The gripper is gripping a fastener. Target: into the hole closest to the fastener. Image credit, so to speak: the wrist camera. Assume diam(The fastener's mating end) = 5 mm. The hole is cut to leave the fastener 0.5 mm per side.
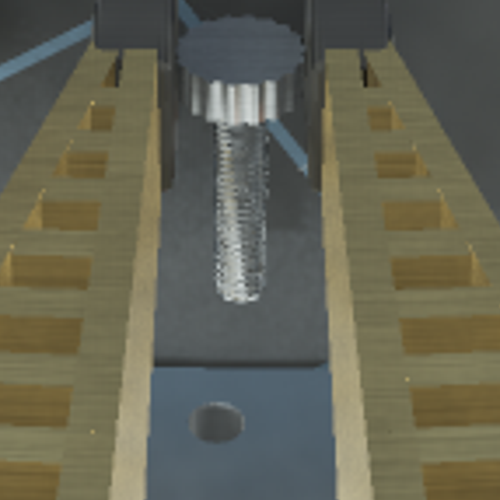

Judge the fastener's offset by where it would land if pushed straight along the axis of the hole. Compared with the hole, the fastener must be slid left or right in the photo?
Left
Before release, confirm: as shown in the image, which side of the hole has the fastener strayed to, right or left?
Right
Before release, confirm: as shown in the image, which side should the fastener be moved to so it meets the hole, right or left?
Left
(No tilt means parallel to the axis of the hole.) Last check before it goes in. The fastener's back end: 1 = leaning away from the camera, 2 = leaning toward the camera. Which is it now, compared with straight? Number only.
1
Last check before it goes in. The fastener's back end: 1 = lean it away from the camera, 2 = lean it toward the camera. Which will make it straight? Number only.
2
